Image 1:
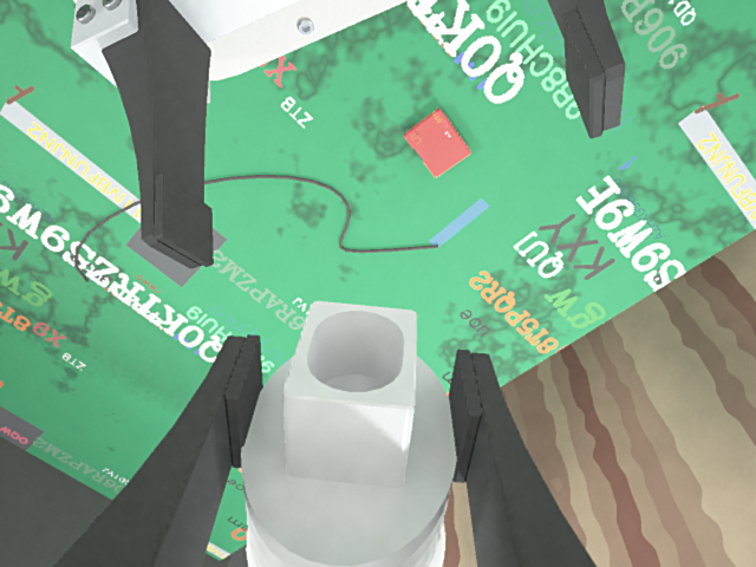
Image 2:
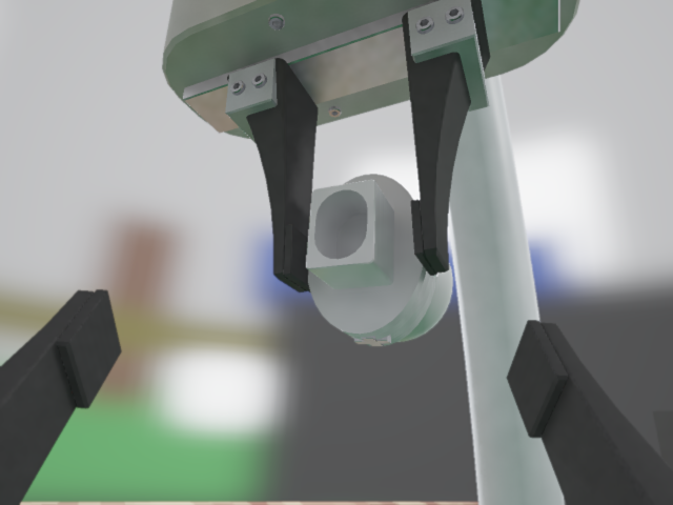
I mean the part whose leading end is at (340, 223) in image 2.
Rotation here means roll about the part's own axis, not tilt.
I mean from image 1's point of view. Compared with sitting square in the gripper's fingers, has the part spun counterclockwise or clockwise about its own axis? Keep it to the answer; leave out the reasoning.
Clockwise
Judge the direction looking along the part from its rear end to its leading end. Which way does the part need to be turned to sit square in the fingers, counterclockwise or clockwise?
Clockwise
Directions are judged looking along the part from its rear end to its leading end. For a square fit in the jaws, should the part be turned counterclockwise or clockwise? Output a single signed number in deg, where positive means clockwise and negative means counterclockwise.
3
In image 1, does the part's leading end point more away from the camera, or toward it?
Toward
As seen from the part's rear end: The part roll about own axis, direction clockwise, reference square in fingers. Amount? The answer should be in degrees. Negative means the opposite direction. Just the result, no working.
-3
